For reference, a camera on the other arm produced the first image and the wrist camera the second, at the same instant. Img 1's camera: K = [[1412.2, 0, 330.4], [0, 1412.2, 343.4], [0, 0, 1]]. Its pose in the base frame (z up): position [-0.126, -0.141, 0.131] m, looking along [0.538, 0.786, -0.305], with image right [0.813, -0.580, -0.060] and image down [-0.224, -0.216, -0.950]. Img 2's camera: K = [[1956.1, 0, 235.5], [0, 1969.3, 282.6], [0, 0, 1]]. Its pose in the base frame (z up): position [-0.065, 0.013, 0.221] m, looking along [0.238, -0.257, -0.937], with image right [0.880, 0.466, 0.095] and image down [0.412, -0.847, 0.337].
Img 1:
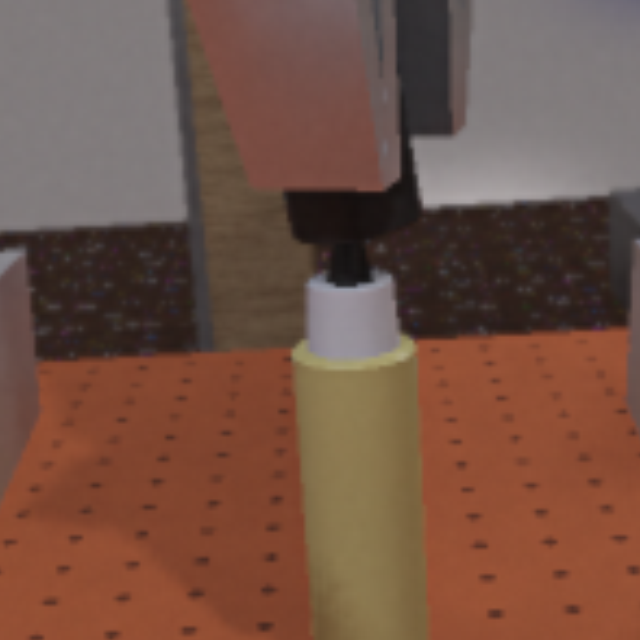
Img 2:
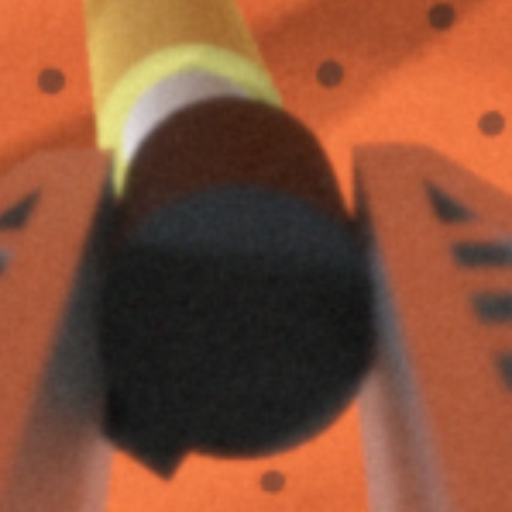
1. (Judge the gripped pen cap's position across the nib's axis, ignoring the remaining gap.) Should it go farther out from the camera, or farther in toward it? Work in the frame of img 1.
Farther in toward the camera, 0.9 mm.

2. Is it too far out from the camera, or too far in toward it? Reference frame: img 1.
Too far out from the camera, 0.9 mm.

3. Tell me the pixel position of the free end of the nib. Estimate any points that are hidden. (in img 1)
(347, 236)

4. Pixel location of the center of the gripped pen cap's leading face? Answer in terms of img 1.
(357, 225)

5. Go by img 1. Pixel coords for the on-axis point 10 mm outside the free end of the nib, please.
(342, 146)

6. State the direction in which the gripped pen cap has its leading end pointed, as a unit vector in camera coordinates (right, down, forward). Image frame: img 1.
[0.18, 0.93, 0.32]

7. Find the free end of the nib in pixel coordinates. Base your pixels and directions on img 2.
(208, 191)

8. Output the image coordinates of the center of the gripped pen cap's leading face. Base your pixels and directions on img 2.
(229, 204)

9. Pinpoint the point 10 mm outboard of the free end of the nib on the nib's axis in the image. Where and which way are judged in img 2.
(221, 238)

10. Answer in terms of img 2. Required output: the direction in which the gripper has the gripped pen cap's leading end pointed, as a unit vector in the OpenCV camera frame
[-0.02, -0.24, 0.97]

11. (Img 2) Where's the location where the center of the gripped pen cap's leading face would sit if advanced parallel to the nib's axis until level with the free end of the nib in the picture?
(228, 200)

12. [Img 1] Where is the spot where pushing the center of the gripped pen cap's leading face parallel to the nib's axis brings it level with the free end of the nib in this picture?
(358, 234)
